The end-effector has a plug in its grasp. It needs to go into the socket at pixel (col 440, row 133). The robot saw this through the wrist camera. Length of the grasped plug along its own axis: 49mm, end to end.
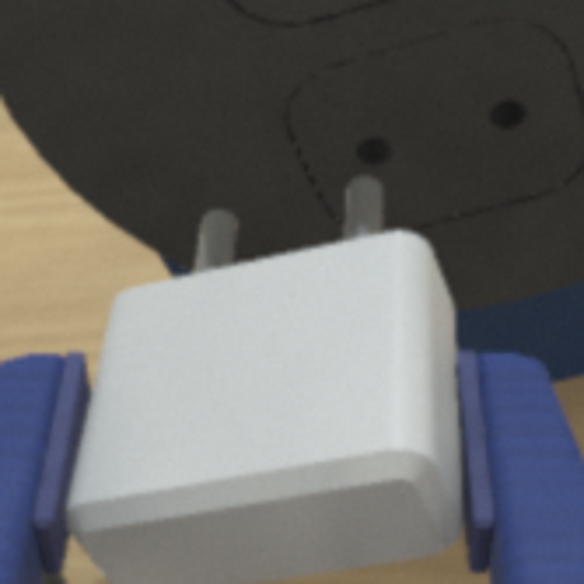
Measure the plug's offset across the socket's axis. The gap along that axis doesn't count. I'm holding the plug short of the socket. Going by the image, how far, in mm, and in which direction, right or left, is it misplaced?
19.6 mm, left

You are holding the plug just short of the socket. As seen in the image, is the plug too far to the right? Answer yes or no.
No

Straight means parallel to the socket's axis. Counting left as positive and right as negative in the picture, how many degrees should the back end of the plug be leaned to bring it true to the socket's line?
-2.4°

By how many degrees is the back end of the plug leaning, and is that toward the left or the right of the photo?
2.4°, toward the left.

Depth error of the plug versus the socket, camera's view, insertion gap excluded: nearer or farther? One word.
nearer

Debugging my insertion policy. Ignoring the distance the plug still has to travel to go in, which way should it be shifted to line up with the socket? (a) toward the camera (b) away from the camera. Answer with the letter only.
b

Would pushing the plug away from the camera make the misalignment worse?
No

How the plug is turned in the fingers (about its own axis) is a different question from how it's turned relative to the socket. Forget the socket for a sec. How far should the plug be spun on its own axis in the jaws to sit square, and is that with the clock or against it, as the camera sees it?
18.7 degrees with the clock

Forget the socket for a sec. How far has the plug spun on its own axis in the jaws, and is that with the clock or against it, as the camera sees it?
18.7 degrees against the clock
